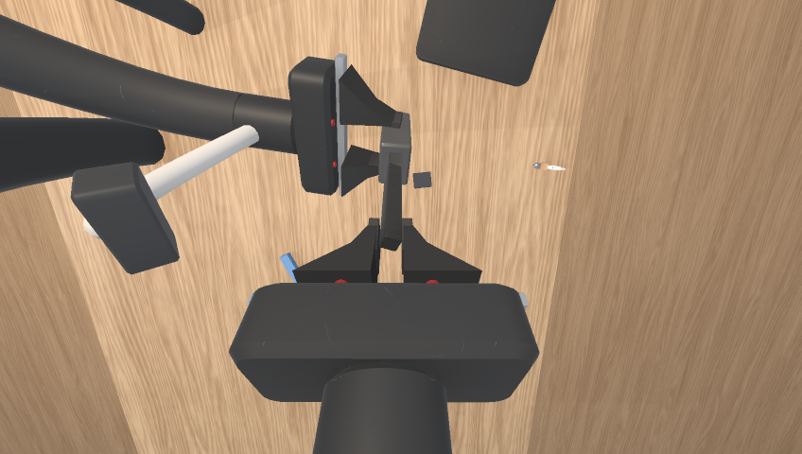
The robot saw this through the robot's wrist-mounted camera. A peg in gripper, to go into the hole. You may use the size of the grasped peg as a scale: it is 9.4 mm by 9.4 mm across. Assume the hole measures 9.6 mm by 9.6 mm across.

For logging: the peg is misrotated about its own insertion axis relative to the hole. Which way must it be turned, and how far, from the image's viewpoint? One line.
counterclockwise 17 degrees
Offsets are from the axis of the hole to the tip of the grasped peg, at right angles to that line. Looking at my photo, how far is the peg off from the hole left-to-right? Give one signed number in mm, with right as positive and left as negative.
-1.7 mm
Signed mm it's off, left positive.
1.7 mm
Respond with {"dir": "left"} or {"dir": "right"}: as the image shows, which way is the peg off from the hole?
{"dir": "left"}
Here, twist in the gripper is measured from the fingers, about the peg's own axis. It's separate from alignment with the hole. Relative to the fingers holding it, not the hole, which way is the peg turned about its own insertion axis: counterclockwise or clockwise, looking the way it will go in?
Clockwise
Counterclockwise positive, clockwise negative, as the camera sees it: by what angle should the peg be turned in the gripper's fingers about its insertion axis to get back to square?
22°
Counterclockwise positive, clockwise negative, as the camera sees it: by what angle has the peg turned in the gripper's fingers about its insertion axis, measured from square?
-22°
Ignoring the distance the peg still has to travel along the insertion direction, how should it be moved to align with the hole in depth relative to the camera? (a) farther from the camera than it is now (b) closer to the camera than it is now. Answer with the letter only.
b
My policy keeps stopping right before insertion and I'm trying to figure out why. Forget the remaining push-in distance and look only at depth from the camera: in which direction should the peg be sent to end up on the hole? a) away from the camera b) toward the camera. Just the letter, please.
b
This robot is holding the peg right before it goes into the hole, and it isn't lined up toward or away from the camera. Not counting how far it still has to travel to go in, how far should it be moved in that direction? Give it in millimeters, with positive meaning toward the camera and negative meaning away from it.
+1.6 mm
